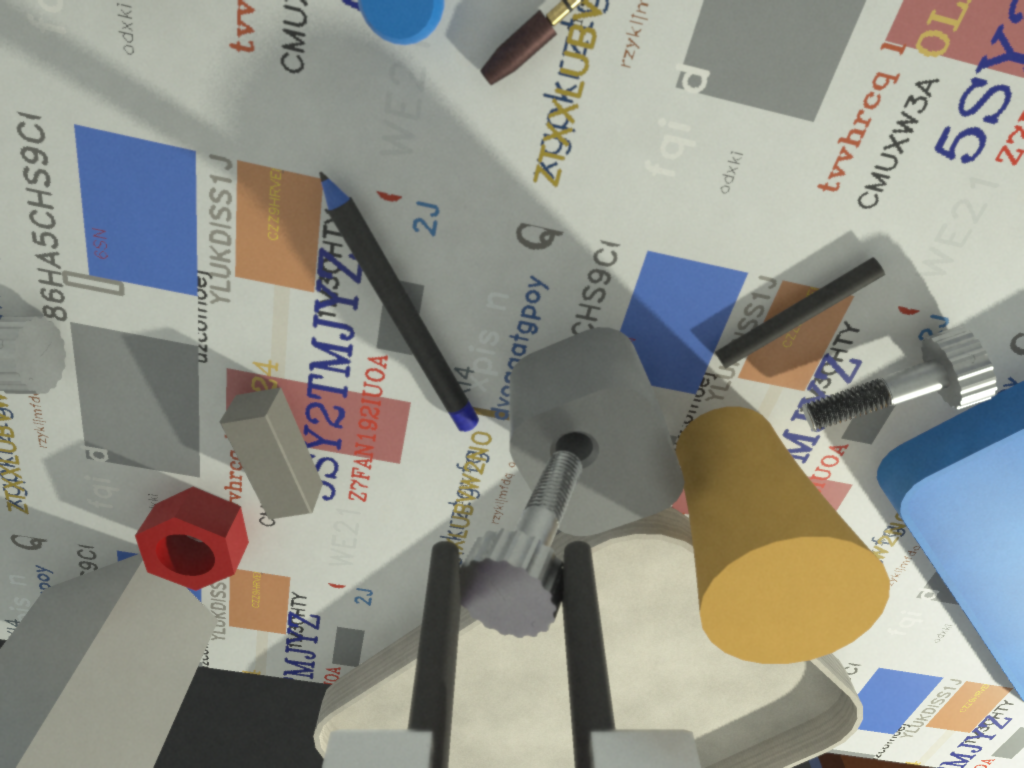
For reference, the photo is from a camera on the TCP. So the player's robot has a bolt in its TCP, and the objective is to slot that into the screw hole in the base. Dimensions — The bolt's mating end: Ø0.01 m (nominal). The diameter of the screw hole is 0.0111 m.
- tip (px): (566, 464)
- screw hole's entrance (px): (574, 450)
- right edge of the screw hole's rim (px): (593, 448)
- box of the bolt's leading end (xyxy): [549, 450, 582, 478]
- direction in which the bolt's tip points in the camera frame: [0.33, -0.49, 0.81]
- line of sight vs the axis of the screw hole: 37°
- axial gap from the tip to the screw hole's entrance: 7.9 mm
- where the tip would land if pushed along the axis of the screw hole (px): (564, 447)

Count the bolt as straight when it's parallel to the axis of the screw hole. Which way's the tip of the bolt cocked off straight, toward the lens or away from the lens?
Away

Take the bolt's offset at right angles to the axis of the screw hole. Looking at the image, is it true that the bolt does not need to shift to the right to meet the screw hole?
No

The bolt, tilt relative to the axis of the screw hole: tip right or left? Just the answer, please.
right

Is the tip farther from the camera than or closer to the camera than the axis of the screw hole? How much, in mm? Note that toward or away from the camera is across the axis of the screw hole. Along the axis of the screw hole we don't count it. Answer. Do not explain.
closer, 1.7 mm

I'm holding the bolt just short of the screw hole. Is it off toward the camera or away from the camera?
It's off toward the camera.
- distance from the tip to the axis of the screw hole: 3.3 mm
